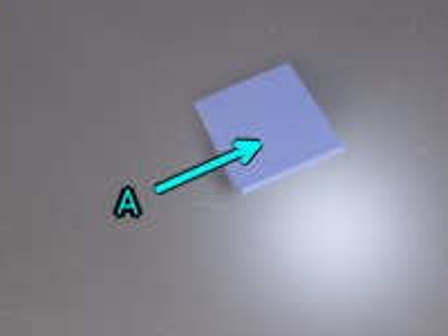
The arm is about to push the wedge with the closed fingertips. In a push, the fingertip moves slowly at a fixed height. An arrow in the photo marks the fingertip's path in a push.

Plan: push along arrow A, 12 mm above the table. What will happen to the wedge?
It slides along with almost no turn.
